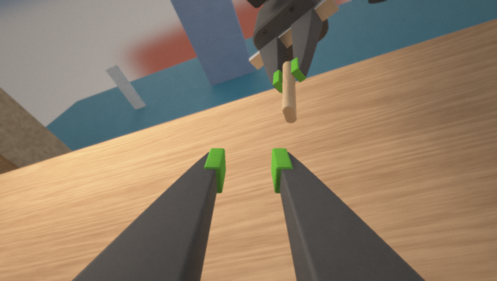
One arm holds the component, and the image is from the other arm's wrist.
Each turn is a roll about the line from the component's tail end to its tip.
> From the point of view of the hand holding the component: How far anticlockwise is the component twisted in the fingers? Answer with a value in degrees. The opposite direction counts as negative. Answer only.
23

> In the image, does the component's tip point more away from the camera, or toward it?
Toward
